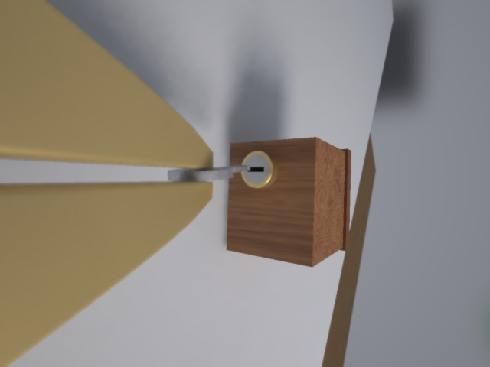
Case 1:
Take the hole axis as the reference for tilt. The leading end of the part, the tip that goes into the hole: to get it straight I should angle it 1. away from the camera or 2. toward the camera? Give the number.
2
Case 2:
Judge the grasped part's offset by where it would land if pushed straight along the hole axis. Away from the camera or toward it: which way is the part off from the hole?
toward
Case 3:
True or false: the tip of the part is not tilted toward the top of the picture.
False
